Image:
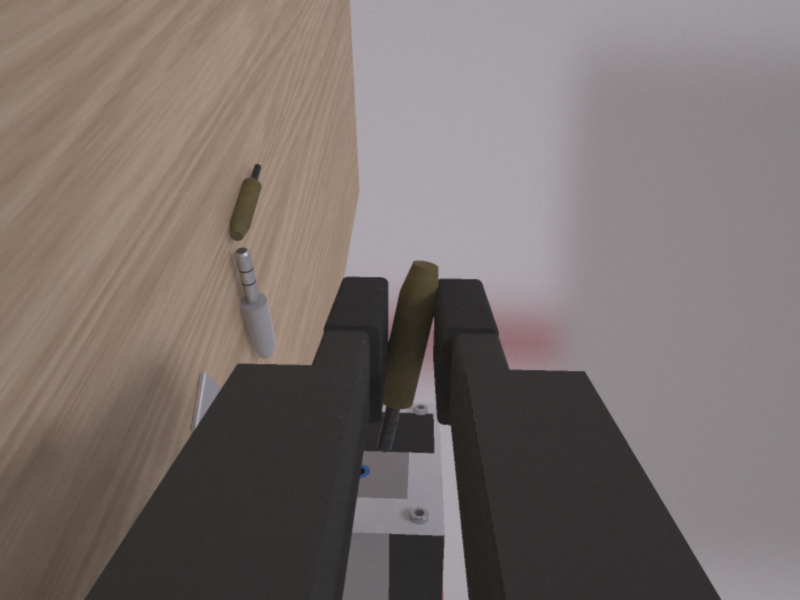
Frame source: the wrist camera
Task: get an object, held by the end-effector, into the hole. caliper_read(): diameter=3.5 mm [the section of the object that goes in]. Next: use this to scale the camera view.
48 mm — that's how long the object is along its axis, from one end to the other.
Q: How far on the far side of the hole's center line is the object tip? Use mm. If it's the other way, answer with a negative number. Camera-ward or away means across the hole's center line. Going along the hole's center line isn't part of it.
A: -1.8

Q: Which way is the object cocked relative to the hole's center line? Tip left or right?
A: Left

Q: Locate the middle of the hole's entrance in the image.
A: [357, 471]

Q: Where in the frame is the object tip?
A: [383, 449]

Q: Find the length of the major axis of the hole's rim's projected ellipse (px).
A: 15

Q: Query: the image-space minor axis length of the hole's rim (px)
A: 9

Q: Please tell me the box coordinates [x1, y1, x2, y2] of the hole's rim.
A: [350, 466, 365, 475]

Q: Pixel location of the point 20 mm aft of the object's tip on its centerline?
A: [400, 376]

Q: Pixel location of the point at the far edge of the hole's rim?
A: [357, 466]

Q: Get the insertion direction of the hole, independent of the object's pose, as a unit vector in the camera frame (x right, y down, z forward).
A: [-0.01, 0.95, 0.32]

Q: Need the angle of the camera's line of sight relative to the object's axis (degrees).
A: 57

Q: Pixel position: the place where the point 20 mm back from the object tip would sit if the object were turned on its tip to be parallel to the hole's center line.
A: [383, 374]

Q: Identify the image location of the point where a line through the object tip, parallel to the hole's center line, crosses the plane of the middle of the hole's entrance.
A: [383, 475]
